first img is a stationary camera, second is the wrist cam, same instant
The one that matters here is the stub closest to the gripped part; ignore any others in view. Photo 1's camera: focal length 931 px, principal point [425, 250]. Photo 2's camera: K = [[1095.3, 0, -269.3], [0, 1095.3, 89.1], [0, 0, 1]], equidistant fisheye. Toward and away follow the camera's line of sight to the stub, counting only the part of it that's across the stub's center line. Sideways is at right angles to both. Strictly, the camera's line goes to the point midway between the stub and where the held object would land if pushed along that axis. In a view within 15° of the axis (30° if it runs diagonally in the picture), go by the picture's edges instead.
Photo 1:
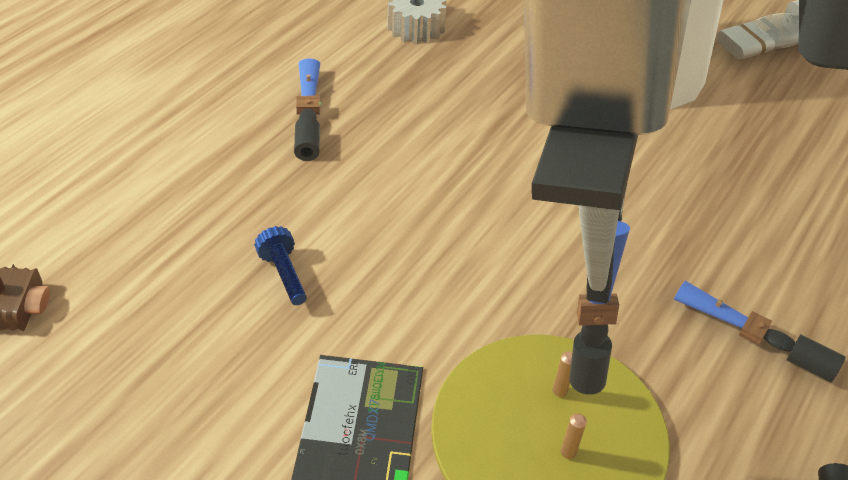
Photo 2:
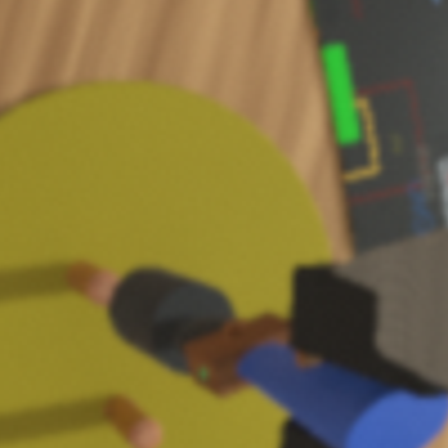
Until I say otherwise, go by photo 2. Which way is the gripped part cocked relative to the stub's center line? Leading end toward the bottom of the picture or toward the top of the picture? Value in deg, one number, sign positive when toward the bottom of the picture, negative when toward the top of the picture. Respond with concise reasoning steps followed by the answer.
Leading end at [146, 306]
50 mm back along its center line: [276, 367]
If it were straight, that would be at [243, 355]
The difference has a component of 14.6 px toward the bottom of the picture
At about 7.95 px/mm, that's 14.6 / 7.95 = 1.8 mm
Its tail end leans asin(1.8 / 50) = 2° that way, so its leading end points toward the top of the picture
=> -2
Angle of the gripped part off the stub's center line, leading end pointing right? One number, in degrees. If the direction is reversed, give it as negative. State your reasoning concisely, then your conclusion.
Leading end at [146, 306]
50 mm back along its center line: [276, 367]
If it were straight, that would be at [243, 355]
The difference has a component of 34.5 px right
At about 7.38 px/mm, that's 34.5 / 7.38 = 4.7 mm
Its tail end leans asin(4.7 / 50) = 5° that way, so its leading end points left
=> -5
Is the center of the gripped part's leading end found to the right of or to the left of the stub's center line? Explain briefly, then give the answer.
Leading end at [146, 306], stub at [106, 289]
Gap along the axis ≈ 26.7 mm
Pushed straight on, it lands at [112, 289]
Its miss has a component of 6.1 px right
Scale that way ≈ 5.05 px/mm
Offset = 6.1 / 5.05 = 1.2 mm
=> right
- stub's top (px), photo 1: [579, 418]
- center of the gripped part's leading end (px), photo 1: [587, 380]
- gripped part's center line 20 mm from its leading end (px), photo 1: [592, 346]
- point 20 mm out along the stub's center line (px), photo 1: [587, 391]
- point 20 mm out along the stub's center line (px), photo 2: [130, 302]
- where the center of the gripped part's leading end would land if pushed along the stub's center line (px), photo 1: [576, 417]
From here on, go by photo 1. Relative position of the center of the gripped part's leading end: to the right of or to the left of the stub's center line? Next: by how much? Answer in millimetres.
1.2 mm left
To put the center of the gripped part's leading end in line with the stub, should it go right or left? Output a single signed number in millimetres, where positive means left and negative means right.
-1.2
